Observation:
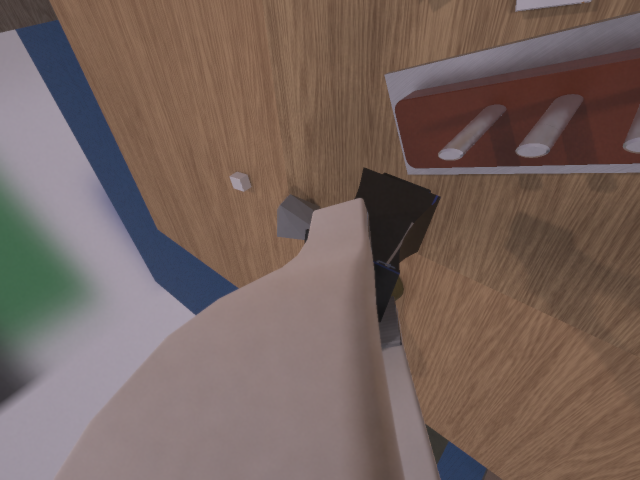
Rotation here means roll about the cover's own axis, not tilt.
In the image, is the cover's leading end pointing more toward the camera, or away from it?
away
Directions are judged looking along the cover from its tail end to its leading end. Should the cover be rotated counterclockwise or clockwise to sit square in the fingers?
counterclockwise
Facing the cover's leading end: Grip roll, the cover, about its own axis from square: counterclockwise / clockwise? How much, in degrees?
counterclockwise, 29°
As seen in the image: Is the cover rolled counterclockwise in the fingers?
no
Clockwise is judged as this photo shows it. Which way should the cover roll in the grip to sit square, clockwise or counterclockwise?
counterclockwise
